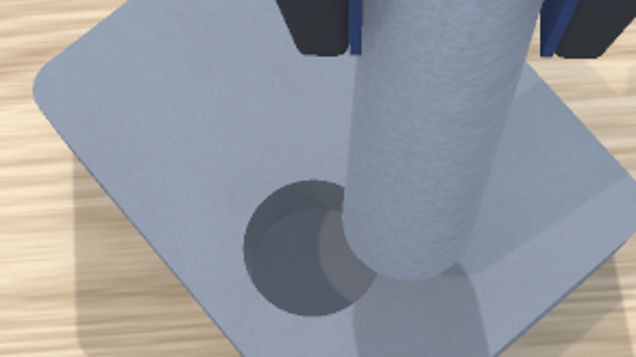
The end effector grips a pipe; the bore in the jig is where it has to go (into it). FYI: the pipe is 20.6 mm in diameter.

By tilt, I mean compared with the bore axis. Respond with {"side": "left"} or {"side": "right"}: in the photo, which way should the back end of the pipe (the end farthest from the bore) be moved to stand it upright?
{"side": "left"}

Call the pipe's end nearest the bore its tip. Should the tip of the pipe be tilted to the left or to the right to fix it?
The tip should be tilted to the right.

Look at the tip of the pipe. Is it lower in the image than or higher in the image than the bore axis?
Higher

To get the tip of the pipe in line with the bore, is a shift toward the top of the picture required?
No

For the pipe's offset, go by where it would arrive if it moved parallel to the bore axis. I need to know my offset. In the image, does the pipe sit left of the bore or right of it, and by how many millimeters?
Right of it, 15.2 mm

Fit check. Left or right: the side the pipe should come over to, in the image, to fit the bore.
Left

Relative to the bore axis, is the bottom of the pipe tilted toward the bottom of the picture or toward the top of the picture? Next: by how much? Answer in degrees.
Down, 11°

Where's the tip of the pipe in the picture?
(408, 218)

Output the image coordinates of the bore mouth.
(312, 247)

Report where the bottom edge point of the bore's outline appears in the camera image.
(312, 316)

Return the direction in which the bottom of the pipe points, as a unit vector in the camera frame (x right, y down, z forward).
[-0.05, 0.42, 0.91]

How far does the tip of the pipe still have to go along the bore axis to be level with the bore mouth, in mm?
Can't tell exactly from nearly end-on: about 0 to 23 mm. A look from the side would help.

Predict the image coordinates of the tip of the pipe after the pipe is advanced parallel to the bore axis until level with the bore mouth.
(405, 234)

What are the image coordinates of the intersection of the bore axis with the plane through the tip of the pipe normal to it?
(310, 232)
